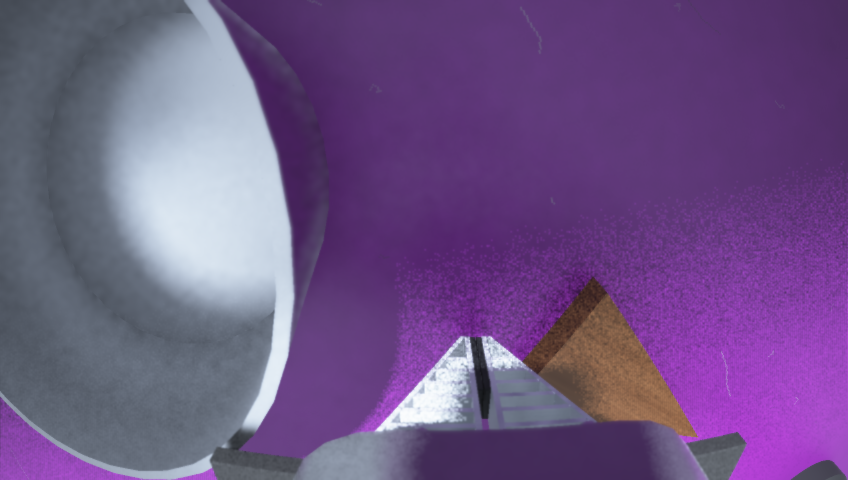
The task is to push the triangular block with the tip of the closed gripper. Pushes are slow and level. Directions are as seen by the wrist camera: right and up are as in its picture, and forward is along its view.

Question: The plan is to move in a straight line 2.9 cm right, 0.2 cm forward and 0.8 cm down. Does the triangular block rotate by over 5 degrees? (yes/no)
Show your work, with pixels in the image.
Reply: The push goes from (474, 350) to (550, 368).
In the image, it goes mostly right.
The center of mass is at (608, 377).
The push's line passes through the center of mass.
Pushing right, through the center of mass, slides it with almost no turn.
Answer: no
